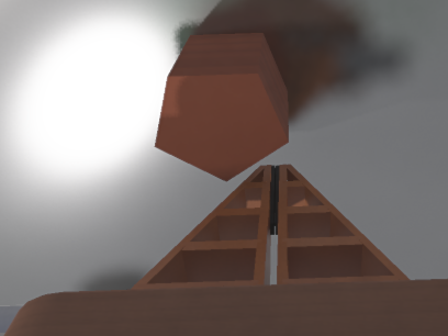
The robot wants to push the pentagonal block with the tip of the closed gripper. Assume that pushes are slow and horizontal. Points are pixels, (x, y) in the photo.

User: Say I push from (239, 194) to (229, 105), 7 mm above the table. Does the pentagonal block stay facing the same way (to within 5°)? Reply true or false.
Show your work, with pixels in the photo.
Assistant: In the photo, it goes mostly up.
The center of mass is at (225, 99). Projected to the push's height, it's at (228, 89).
The push's line passes through the center of mass.
Pushing up, through the center of mass, slides it with almost no turn.
Answer: true
